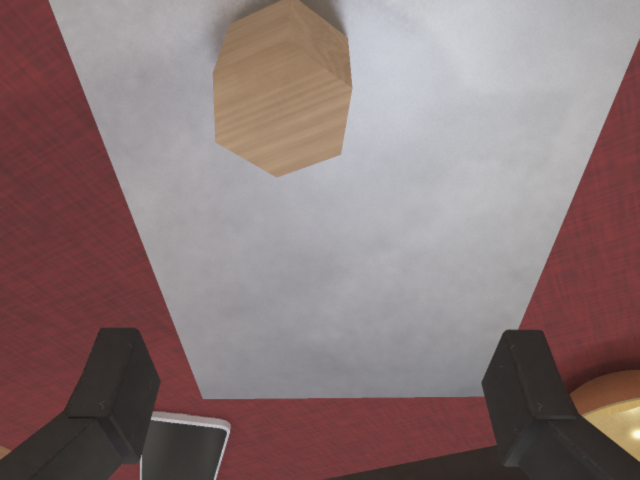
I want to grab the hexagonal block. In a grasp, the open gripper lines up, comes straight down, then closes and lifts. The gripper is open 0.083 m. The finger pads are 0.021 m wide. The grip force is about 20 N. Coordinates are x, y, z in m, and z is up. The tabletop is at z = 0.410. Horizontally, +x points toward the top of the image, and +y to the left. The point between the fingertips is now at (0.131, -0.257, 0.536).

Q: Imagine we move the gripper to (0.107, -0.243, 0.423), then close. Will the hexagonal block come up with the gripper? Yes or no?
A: No
